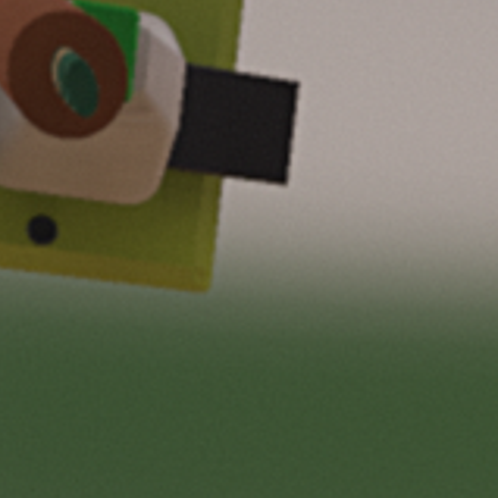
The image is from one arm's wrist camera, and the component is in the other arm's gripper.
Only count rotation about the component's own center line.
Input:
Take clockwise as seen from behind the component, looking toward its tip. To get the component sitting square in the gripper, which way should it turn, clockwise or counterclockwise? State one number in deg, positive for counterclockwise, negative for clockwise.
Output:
+18
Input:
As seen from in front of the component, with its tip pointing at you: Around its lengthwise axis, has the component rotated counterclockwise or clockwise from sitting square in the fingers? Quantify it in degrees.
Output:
18° counterclockwise
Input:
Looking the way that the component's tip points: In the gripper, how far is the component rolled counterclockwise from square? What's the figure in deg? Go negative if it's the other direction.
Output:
-18
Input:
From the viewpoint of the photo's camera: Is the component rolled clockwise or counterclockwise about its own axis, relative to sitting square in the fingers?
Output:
counterclockwise
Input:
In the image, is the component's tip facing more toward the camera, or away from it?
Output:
toward
